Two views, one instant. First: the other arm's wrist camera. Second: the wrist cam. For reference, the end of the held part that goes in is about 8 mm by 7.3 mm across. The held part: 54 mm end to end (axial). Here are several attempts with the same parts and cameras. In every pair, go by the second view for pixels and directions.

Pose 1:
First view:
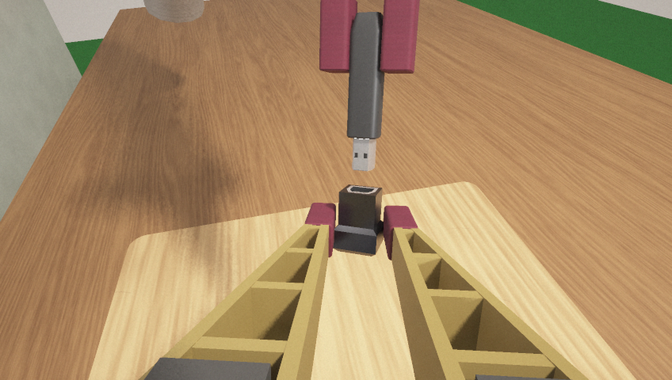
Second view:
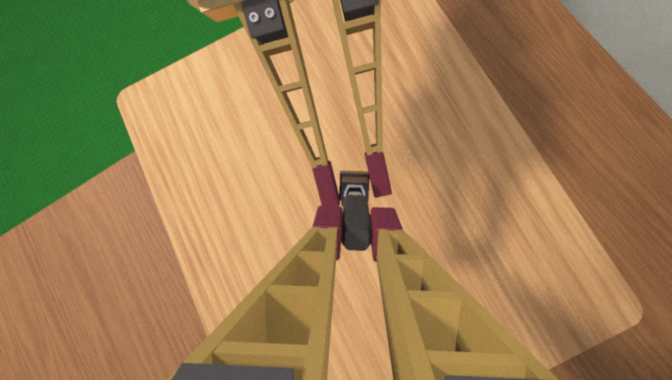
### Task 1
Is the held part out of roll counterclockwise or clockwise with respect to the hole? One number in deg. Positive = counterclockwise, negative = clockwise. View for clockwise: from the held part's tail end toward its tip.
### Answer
0
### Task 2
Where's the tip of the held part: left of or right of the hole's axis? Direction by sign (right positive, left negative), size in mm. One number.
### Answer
0.0
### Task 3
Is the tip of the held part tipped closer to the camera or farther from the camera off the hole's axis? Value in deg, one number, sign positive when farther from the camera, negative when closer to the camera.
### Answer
0
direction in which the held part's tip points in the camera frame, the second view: [0.04, -0.26, 0.97]

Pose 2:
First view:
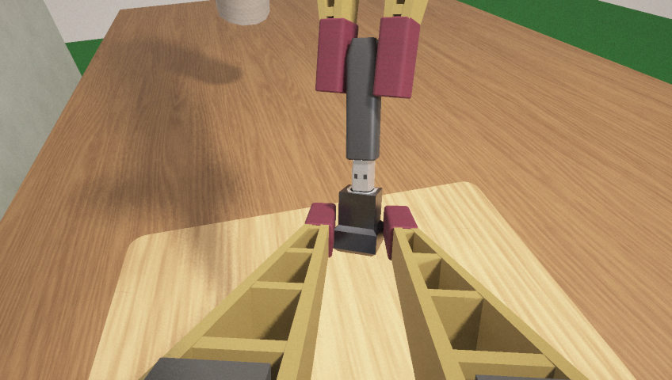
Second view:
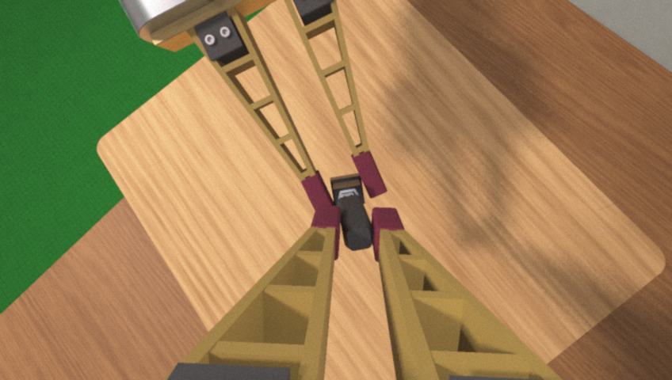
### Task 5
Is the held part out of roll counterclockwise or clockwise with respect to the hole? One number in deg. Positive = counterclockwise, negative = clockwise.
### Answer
+1
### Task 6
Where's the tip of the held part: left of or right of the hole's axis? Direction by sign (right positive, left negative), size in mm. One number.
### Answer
-0.3
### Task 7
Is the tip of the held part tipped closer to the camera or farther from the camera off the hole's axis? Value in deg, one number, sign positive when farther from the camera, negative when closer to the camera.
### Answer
0
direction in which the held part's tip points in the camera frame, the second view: [-0.04, -0.24, 0.97]

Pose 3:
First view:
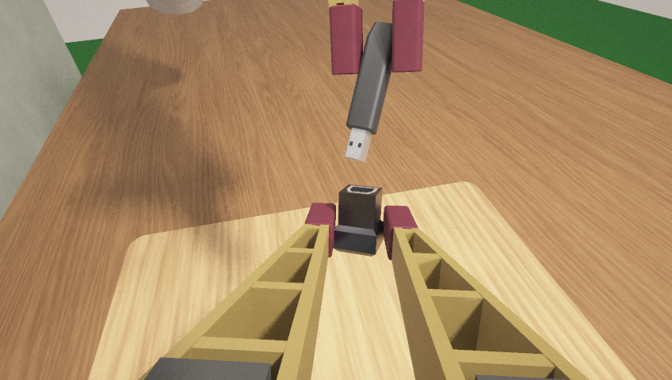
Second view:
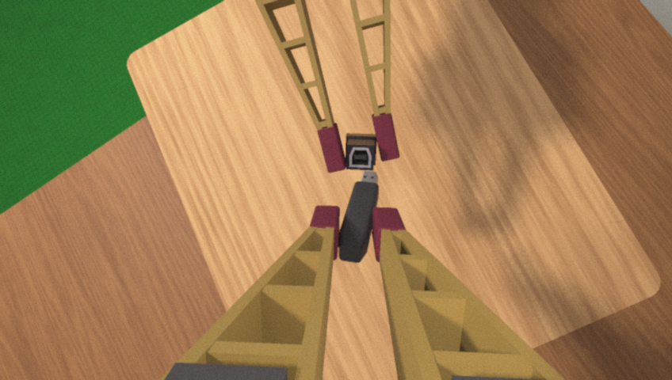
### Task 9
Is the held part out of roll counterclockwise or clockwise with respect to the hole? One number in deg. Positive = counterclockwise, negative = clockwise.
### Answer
0
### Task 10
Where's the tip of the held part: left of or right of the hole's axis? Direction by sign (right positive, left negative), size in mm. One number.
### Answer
+5.1
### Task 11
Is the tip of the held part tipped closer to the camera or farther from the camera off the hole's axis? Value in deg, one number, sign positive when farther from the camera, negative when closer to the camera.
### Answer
-15
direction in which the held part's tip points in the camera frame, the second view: [0.22, -0.56, 0.80]

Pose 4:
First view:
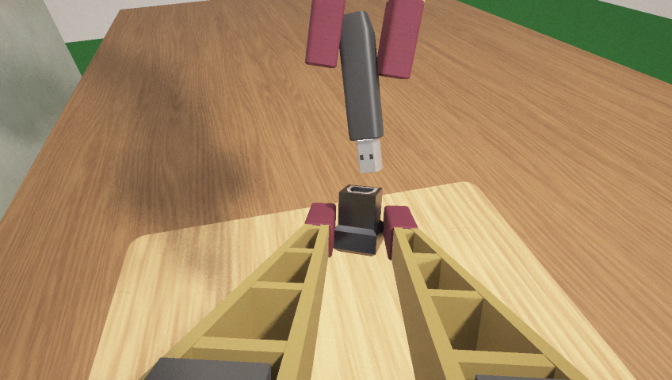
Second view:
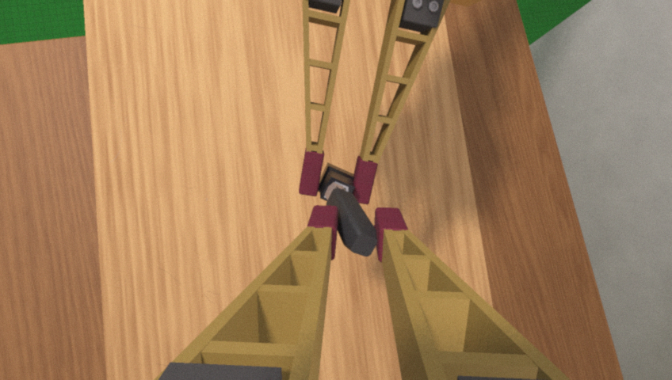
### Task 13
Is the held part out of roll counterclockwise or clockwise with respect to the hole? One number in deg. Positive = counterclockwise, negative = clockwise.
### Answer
0
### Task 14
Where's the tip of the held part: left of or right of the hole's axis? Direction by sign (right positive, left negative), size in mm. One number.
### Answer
-1.2
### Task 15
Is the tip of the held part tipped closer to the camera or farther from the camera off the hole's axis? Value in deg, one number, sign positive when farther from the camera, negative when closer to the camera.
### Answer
-5
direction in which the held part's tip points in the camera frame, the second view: [-0.21, -0.37, 0.90]
